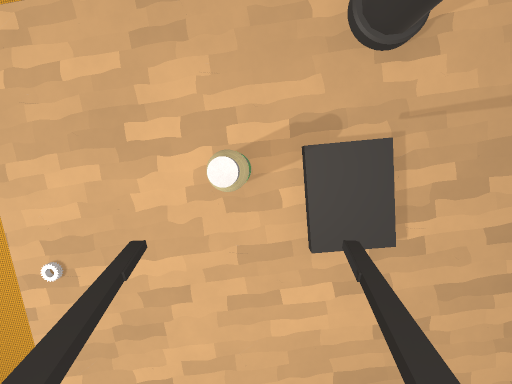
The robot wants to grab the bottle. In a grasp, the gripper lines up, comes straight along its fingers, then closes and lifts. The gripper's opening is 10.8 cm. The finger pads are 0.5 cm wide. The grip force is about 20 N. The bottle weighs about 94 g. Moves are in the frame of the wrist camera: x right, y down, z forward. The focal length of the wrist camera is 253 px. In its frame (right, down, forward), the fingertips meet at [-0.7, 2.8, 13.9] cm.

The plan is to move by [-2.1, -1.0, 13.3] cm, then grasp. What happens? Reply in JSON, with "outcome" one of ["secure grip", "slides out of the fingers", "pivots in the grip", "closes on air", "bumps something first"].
{"outcome": "closes on air"}

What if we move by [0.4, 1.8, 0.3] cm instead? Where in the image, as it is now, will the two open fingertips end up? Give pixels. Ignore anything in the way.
[156, 274] and [348, 275]

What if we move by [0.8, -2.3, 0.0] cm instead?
[161, 201] and [357, 201]

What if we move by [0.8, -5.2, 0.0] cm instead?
[161, 149] and [357, 147]

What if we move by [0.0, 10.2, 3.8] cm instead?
[170, 377] and [323, 379]

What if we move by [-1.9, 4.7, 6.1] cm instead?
[155, 286] and [291, 286]

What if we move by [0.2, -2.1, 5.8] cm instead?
[181, 201] and [319, 200]

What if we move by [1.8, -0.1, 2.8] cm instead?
[191, 233] and [354, 233]

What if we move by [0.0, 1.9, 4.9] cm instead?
[174, 255] and [319, 255]
